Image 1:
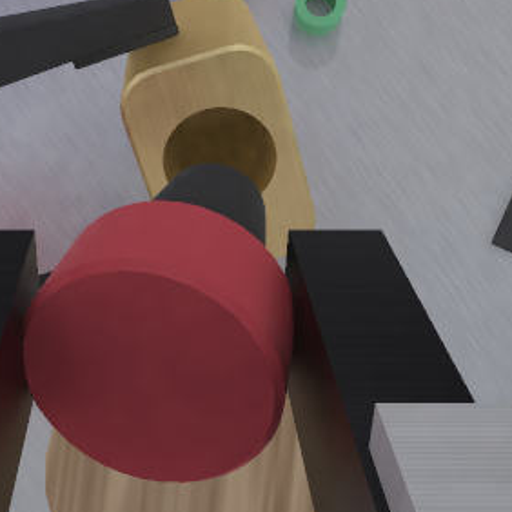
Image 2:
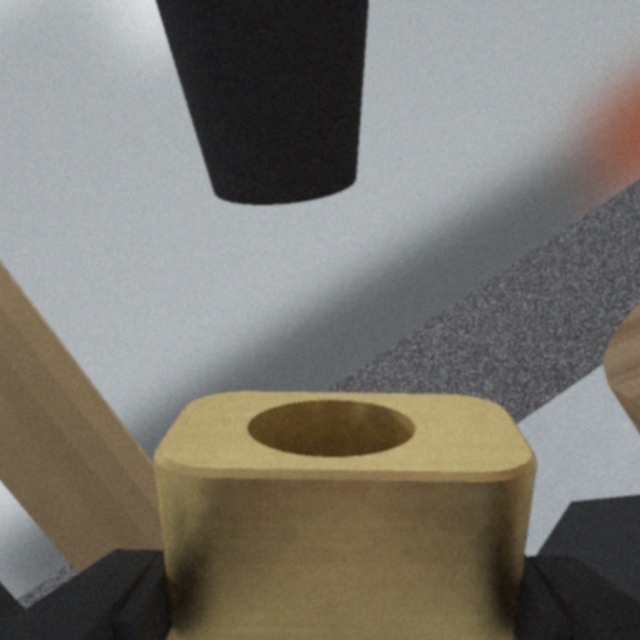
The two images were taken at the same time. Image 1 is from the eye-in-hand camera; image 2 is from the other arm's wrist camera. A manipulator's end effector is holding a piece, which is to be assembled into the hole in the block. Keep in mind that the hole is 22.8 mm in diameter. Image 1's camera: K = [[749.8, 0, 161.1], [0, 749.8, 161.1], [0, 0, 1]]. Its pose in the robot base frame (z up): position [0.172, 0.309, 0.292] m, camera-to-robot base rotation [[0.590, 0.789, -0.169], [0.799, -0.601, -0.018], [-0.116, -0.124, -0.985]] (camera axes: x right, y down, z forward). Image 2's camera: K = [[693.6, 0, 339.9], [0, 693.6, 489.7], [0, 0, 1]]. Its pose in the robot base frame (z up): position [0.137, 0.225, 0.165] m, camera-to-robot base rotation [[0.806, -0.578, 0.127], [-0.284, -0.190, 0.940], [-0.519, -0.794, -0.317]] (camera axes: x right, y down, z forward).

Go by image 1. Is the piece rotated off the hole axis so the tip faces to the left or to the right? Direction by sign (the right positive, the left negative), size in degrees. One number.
14

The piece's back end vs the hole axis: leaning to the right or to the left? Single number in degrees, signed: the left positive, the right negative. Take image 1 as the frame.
14

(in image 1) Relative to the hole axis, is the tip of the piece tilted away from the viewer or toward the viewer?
away

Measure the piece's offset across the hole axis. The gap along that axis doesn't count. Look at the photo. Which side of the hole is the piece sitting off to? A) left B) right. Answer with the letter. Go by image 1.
A

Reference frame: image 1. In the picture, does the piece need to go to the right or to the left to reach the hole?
It needs to go to the right.

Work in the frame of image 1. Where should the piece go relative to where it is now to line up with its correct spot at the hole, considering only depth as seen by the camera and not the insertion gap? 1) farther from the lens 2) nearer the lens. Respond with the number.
1

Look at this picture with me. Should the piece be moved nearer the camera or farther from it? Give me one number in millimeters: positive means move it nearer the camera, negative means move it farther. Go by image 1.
-5.2 mm

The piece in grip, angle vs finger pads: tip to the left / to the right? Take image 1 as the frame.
right
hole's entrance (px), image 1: (219, 160)
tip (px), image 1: (214, 210)
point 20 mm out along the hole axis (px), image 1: (227, 207)
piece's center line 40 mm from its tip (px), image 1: (149, 369)
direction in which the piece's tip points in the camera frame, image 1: [0.24, -0.39, 0.89]
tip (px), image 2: (285, 183)
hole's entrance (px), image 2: (331, 425)
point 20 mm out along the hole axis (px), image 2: (332, 272)
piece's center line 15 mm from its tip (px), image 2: (267, 27)
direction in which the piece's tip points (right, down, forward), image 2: [0.07, 0.78, 0.62]
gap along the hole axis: 30.0 mm
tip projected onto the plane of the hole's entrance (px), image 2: (290, 429)
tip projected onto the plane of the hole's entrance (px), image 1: (204, 138)
